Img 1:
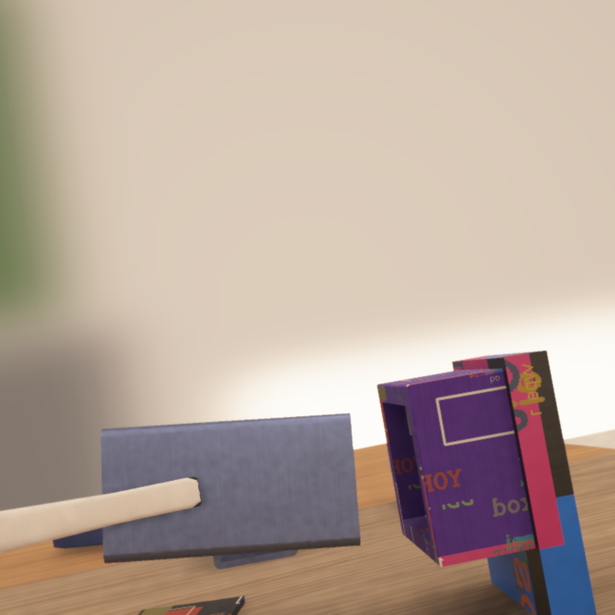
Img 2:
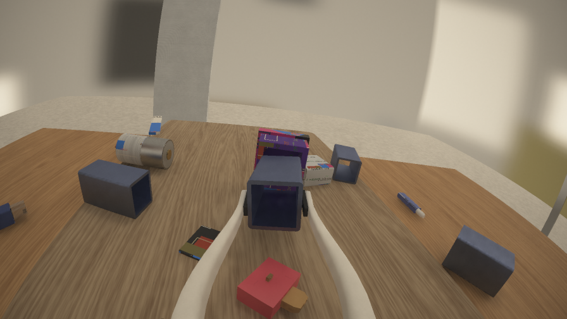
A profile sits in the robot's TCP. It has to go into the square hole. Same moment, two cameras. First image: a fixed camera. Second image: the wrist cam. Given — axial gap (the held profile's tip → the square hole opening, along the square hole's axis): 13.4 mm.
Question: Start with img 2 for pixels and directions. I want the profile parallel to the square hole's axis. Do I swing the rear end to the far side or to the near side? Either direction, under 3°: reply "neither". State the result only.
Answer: Far side
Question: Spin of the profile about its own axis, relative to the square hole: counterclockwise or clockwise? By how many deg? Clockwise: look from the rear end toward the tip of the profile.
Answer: Counterclockwise, 7°
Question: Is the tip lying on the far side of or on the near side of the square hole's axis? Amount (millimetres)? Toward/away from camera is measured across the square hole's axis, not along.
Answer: 0 mm
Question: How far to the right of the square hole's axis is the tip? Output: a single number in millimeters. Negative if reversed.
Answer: 0
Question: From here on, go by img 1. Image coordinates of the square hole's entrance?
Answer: (404, 466)
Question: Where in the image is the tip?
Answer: (351, 478)
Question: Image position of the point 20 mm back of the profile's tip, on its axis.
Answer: (269, 484)
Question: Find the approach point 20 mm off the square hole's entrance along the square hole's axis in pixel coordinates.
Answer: (324, 481)
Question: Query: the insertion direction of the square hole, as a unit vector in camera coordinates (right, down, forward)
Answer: [0.98, -0.16, 0.11]
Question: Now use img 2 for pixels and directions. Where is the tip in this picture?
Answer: (280, 175)
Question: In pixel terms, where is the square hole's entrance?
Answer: (280, 167)
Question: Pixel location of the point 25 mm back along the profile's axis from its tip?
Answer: (278, 186)
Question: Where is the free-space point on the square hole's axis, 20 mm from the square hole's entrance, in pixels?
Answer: (280, 178)
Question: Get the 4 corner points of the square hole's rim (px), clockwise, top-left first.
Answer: (264, 147), (302, 152), (295, 186), (259, 181)
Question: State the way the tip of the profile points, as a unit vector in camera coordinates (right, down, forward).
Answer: [0.07, -0.26, 0.96]
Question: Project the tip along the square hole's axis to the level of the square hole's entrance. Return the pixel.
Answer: (280, 168)
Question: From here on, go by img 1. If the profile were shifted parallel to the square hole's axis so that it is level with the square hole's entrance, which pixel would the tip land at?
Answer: (404, 468)
